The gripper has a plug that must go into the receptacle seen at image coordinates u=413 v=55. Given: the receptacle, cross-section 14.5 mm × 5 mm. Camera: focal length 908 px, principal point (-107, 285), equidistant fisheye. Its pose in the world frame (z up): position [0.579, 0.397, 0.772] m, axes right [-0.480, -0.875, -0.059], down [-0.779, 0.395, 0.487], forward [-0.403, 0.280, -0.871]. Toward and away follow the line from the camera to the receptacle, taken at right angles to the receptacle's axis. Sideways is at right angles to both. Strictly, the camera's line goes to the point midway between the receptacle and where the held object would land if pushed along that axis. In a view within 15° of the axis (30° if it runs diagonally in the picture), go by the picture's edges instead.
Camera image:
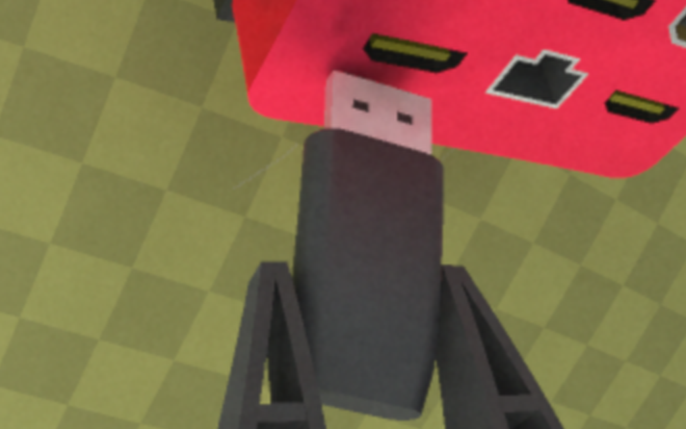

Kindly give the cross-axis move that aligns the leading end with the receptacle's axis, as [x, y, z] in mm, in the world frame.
[3.1, -5.0, 3.8]
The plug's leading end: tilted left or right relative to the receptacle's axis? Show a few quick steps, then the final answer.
Leading end at (376, 91)
30 mm back along its center line: (365, 314)
If it were straight, that would be at (420, 307)
The difference has a component of 56.1 px left
At about 8.4 px/mm, that's 56.1 / 8.4 = 6.7 mm
Its back end leans asin(6.7 / 30) = 13° that way, so its leading end points right
=> right
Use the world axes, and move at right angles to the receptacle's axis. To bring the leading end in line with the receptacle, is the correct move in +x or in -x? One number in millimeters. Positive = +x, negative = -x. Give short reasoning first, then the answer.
Move right ≈ 6.0 mm, along [-0.02, -0.94, 0.35]
Move away from the camera ≈ -3.7 mm, along [-0.87, -0.16, -0.47]
x: 6.0 × -0.02 + -3.7 × -0.87 = 3.1 mm
=> 3.1
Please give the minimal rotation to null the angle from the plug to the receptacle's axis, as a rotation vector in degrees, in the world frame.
[11, 3, 5]
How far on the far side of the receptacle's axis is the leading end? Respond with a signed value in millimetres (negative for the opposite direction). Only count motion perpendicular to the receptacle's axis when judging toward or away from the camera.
3.7
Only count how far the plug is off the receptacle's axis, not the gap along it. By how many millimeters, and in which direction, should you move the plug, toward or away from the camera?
3.7 mm toward the camera
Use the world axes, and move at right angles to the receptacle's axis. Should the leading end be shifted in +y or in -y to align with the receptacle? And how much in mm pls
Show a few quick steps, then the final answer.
Move right ≈ 6.0 mm, along [-0.02, -0.94, 0.35]
Move away from the camera ≈ -3.7 mm, along [-0.87, -0.16, -0.47]
y: 6.0 × -0.94 + -3.7 × -0.16 = -5.0 mm
=> -y, 5.0 mm
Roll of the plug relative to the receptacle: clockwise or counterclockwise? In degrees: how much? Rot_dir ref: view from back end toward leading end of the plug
counterclockwise, 3°
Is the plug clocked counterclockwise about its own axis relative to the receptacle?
yes
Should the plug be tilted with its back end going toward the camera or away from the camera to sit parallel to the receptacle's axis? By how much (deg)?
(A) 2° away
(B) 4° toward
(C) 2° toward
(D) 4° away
C
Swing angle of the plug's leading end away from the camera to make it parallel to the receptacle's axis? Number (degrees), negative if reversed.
2
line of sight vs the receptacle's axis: 53°
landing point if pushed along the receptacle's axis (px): (374, 83)
